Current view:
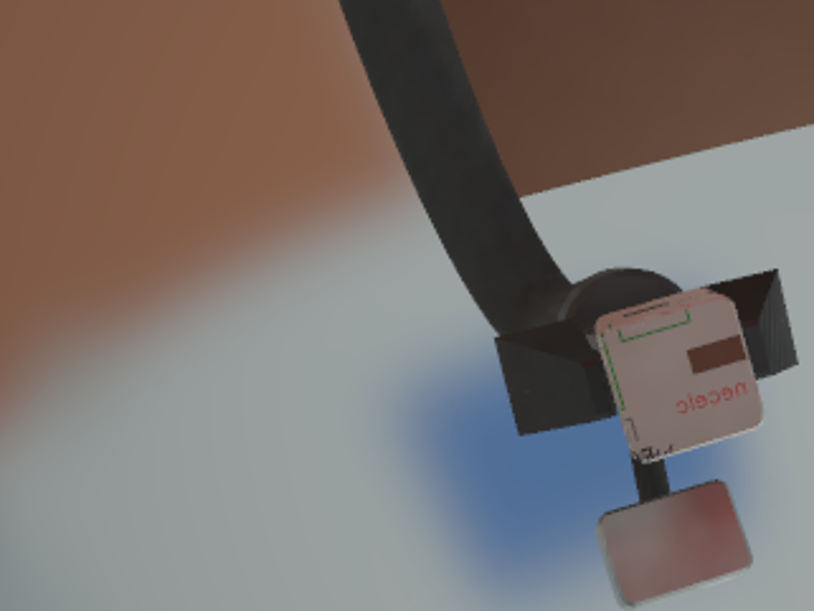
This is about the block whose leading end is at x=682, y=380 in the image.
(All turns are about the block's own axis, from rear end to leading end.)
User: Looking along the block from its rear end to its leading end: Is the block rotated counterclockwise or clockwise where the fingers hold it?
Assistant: clockwise
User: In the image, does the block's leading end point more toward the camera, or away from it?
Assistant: toward
